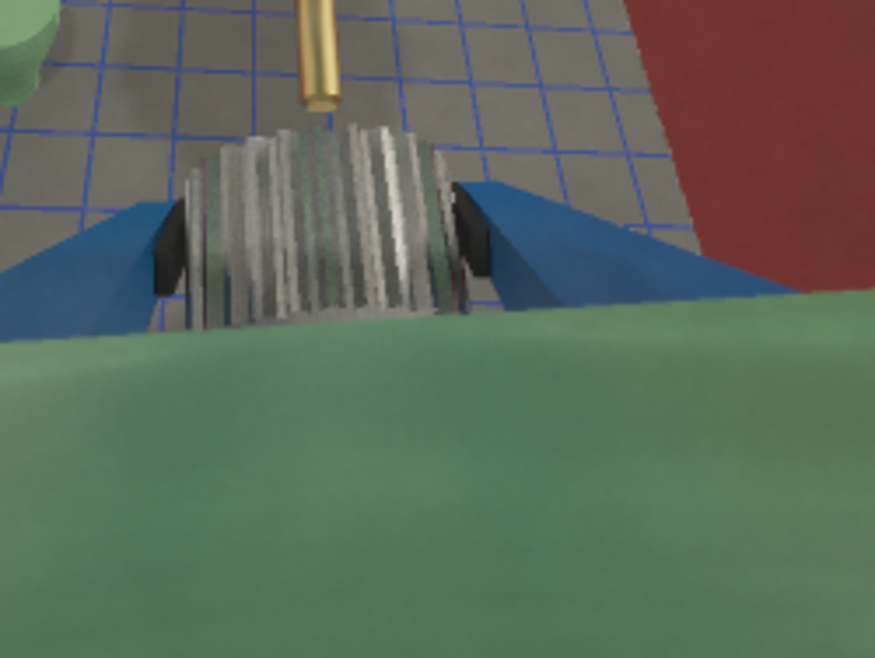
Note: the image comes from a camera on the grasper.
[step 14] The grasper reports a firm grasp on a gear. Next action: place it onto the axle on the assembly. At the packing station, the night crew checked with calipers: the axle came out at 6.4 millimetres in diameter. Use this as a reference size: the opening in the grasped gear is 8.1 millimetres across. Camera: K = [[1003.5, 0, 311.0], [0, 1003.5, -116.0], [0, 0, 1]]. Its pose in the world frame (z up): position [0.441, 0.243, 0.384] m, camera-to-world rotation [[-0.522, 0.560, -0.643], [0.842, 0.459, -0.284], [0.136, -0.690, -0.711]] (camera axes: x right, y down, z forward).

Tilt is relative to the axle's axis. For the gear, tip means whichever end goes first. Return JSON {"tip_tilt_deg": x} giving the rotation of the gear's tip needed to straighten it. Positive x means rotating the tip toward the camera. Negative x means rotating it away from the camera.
{"tip_tilt_deg": 3}
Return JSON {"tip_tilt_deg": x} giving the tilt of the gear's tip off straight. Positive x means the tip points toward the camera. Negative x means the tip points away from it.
{"tip_tilt_deg": -3}
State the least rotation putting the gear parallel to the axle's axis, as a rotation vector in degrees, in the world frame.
[-2, 3, -1]
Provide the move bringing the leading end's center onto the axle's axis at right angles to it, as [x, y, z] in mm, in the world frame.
[-1.6, 1.1, -3.6]
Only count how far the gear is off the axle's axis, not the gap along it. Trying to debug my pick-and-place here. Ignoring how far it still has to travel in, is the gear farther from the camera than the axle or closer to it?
Closer
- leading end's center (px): x=316, y=177
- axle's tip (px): x=321, y=107
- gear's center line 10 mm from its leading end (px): x=322, y=250
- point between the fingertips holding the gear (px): x=319, y=209
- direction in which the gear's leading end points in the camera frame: [-0.08, -0.80, 0.59]
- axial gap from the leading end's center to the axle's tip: 0.0117 m
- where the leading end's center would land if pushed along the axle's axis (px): x=312, y=98
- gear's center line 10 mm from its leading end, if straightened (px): x=320, y=251
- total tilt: 3 degrees
